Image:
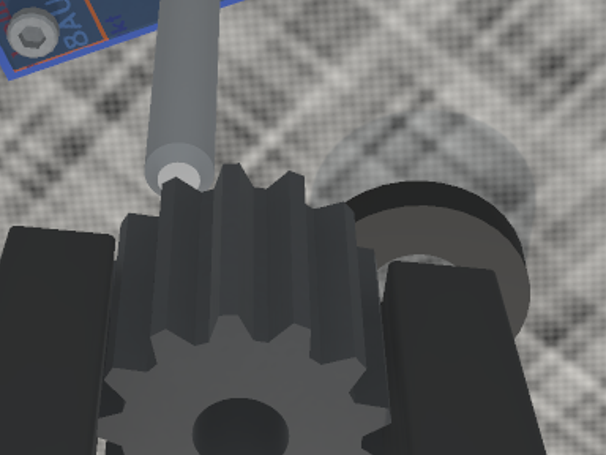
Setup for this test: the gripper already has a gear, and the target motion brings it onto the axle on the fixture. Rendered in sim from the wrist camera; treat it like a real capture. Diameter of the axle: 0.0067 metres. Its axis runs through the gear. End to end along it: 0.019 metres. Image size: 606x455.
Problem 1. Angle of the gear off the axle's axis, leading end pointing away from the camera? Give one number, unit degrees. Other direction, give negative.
0

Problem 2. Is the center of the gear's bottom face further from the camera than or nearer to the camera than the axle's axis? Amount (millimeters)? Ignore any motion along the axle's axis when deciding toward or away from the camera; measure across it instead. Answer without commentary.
7.8 mm nearer

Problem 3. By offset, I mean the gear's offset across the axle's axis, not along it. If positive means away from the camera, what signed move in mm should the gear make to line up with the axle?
+7.8 mm

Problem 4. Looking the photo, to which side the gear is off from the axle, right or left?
Right

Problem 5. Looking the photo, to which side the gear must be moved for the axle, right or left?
Left
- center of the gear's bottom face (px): (242, 275)
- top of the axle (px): (178, 180)
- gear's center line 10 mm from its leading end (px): (241, 356)
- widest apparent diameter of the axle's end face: 43 px
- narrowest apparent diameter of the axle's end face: 35 px
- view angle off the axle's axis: 35°
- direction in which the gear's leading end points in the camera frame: [0.06, -0.45, 0.89]
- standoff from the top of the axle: 24.4 mm
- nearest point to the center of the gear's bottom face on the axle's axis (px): (168, 347)
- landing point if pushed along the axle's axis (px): (243, 113)
